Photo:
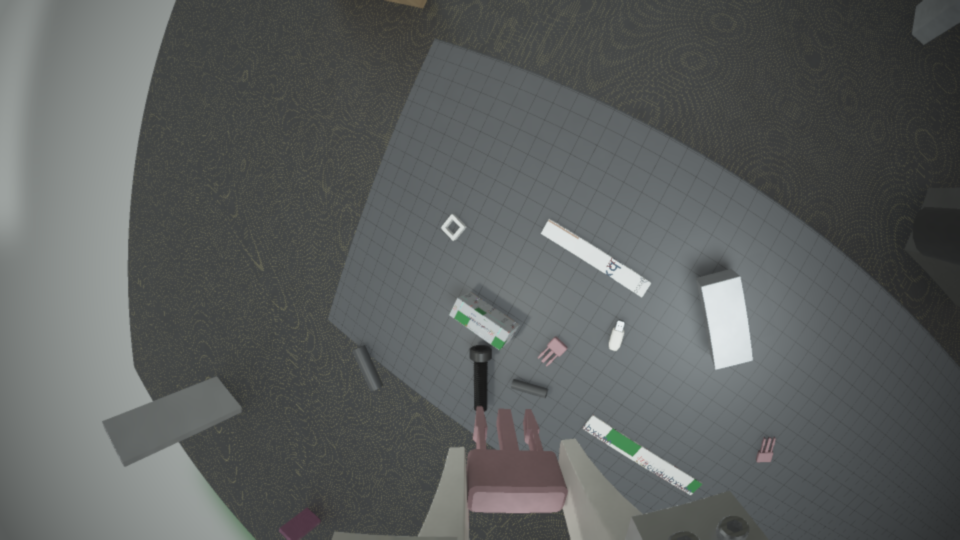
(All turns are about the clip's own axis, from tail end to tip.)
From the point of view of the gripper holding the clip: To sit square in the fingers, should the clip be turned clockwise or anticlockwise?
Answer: Anticlockwise
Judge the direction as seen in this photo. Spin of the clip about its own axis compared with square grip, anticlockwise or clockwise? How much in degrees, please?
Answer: 7 degrees clockwise
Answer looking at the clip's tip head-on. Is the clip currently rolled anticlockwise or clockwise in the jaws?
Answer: Anticlockwise
